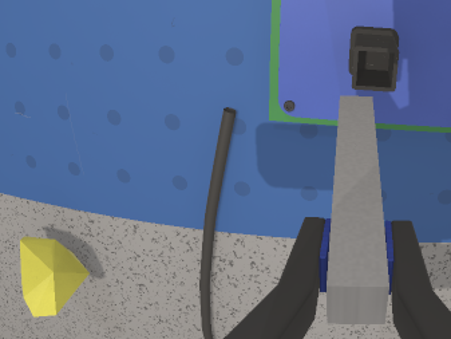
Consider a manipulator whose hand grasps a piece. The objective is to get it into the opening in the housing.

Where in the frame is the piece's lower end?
(355, 110)

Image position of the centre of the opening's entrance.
(375, 69)

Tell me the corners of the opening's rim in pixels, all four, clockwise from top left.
(358, 50), (394, 53), (391, 87), (356, 85)

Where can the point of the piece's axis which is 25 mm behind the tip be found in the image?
(356, 144)

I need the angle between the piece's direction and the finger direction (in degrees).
7

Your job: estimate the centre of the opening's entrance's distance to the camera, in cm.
17.0 cm

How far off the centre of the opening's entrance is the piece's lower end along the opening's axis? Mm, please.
7.0 mm

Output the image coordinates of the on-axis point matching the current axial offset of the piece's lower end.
(375, 74)

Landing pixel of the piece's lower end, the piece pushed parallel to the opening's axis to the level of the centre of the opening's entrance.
(356, 104)

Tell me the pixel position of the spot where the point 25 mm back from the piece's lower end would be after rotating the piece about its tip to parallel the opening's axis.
(354, 138)

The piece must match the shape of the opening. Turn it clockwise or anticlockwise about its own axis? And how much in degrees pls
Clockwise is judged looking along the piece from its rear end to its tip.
2 degrees clockwise

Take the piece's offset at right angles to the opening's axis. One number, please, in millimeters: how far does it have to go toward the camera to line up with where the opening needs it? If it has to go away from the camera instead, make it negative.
+13.6 mm

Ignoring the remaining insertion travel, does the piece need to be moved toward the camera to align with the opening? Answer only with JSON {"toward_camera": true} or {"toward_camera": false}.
{"toward_camera": true}

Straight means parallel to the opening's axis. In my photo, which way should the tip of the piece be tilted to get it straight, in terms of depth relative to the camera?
Away from the camera

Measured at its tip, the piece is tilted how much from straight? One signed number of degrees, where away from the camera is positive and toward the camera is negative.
-5°
